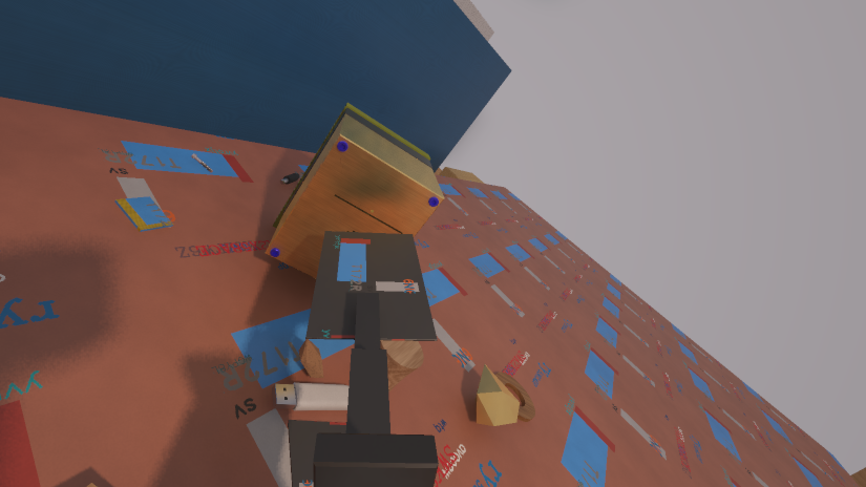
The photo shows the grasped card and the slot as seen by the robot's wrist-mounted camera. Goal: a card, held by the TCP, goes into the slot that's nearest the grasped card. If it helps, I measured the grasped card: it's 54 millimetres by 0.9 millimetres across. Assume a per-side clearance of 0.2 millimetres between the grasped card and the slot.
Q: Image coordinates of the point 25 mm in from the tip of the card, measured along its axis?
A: (369, 255)
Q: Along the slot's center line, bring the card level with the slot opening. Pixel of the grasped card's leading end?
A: (369, 215)
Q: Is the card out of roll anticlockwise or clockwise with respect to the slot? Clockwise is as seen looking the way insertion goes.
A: anticlockwise
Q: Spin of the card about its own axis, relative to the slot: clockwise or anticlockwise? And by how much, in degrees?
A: 29.3° anticlockwise
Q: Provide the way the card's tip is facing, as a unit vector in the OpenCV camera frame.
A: [-0.05, -0.42, 0.91]
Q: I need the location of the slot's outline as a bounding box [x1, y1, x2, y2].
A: [335, 195, 401, 233]
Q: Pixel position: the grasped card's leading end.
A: (369, 233)
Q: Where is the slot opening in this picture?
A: (369, 214)
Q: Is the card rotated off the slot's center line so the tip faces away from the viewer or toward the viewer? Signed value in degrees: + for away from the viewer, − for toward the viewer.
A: -0.3
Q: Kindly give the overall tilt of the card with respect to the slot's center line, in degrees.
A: 1.2
